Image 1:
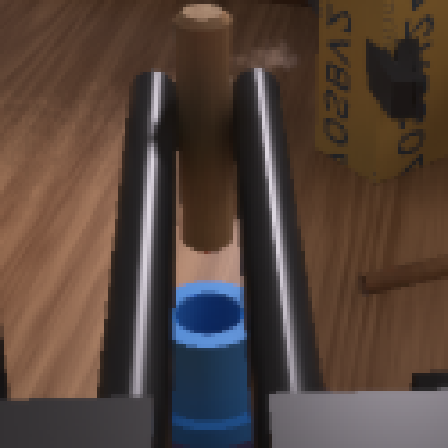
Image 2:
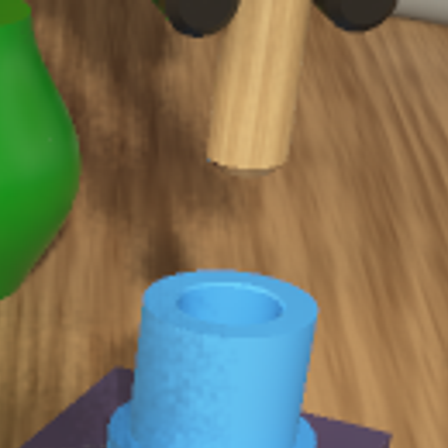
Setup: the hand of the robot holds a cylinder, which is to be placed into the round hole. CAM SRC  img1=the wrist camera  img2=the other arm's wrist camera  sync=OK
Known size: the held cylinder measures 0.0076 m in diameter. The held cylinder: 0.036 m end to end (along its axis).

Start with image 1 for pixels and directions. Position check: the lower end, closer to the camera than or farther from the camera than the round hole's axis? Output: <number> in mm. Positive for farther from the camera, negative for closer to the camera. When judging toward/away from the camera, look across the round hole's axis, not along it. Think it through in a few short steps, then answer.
Image 1: lower end at (207, 243), round hole at (208, 312)
Image 2: lower end at (245, 167), round hole at (230, 303)
Let g be the gap along the axis, d the offset away from image 1's camera, and s the offset to the right in image 1
s ≈ 0.1 mm
In image 1 it looks 9.9 mm out along the axis: 0.81 g + 0.58 d = 9.9
In image 2 it looks 12.3 mm out along the axis: 0.93 g - 0.36 d - 0.12 s = 12.3
Solving: g = 12.9 mm, d = -0.9 mm
Answer: -0.9

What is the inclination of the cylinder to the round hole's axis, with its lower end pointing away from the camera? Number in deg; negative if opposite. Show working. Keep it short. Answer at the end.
Lower end at (207, 243)
30 mm back along its center line: (203, 54)
If it were straight, that would be at (203, 54)
The difference has a component of 0.3 px closer to the camera
At about 3.06 px/mm, that's 0.3 / 3.06 = 0.1 mm
Its tail end leans asin(0.1 / 30) = 0° that way
Answer: 0

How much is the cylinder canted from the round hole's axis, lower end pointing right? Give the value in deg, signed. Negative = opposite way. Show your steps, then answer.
Lower end at (207, 243)
30 mm back along its center line: (203, 54)
If it were straight, that would be at (203, 54)
The difference has a component of 0.0 px left
At about 7.48 px/mm, that's 0.0 / 7.48 = 0.0 mm
Its tail end leans asin(0.0 / 30) = 0° that way
Answer: 0
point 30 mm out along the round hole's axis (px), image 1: (204, 136)
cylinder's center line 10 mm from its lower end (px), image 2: (260, 57)
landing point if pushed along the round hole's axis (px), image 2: (226, 299)
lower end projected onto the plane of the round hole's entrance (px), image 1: (209, 316)
